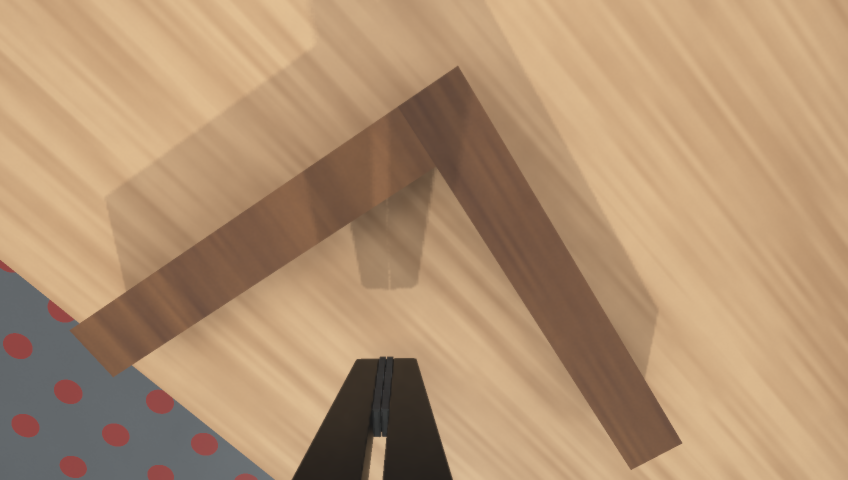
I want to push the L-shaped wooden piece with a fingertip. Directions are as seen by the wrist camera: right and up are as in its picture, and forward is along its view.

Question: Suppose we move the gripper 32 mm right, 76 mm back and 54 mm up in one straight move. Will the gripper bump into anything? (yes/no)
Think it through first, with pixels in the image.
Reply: Path of the gripper's tip: (387, 367) to (572, 123)
Height above the table: 18 mm to 78 mm
Nothing is in the way.
Answer: no

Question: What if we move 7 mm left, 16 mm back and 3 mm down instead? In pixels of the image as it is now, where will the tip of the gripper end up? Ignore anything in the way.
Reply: (356, 395)

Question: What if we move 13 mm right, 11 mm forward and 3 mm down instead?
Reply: (429, 368)

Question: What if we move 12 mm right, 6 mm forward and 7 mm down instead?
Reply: (427, 384)
